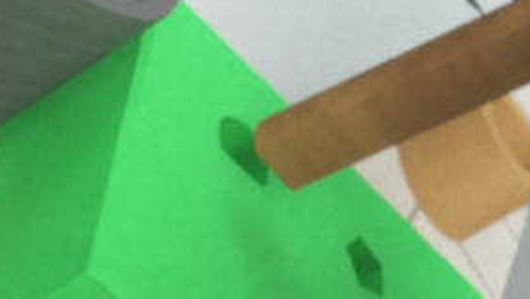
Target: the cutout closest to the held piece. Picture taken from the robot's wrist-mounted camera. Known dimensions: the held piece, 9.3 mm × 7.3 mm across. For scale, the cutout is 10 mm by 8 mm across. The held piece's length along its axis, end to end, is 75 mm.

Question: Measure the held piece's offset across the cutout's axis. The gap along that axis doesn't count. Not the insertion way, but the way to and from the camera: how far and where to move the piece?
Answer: 8.2 mm farther from the camera
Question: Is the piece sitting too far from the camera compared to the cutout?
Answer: No
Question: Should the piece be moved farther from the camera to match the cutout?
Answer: Yes
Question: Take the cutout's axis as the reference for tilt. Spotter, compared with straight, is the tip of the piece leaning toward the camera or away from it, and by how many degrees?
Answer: Away from the camera, 2.2°
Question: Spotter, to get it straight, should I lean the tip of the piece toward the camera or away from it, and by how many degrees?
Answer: Toward the camera, 2.2°
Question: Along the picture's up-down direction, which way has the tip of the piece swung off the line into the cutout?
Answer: Upward
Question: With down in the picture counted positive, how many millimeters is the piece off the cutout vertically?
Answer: 2.4 mm
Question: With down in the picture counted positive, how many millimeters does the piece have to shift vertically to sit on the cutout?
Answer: -2.4 mm
